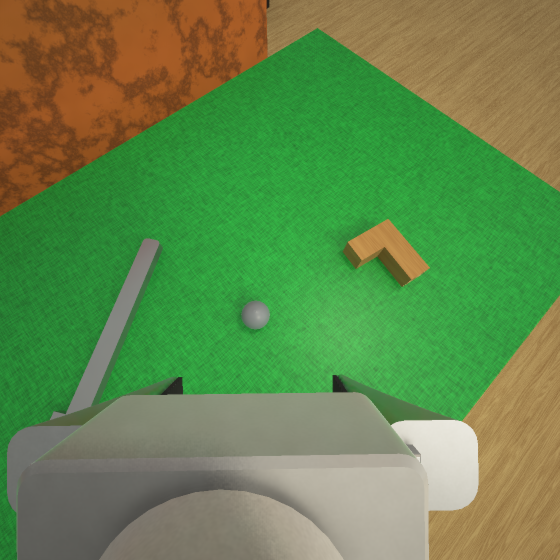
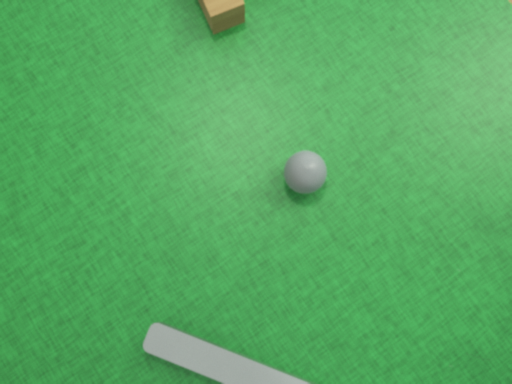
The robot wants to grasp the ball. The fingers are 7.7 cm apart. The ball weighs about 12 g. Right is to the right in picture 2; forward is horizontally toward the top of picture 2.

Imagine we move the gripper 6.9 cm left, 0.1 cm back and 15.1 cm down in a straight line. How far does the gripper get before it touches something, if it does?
All the way
